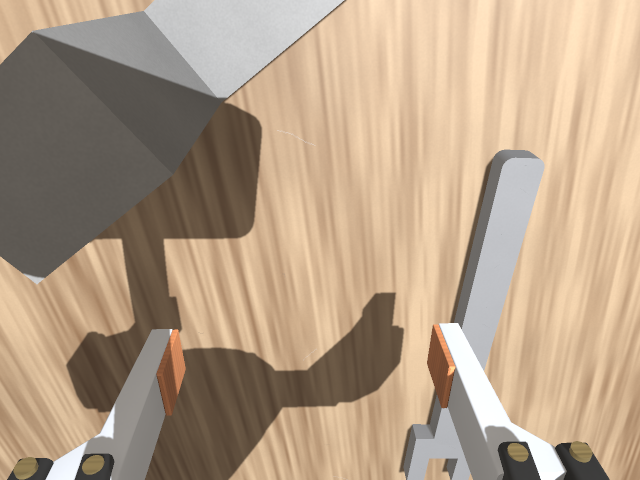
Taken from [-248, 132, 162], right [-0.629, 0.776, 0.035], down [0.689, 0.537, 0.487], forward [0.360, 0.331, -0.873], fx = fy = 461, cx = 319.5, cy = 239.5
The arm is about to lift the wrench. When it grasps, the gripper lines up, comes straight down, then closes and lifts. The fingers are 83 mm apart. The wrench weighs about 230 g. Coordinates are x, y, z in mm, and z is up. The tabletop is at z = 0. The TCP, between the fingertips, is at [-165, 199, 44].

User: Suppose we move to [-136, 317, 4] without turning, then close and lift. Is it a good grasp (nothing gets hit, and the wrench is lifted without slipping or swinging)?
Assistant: Yes

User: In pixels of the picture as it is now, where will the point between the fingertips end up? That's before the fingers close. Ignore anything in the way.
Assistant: [449, 431]

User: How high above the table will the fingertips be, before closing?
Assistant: 4 mm

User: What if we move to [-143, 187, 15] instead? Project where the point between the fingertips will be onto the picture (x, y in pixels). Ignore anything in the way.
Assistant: [248, 315]

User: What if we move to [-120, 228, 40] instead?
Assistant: [293, 440]
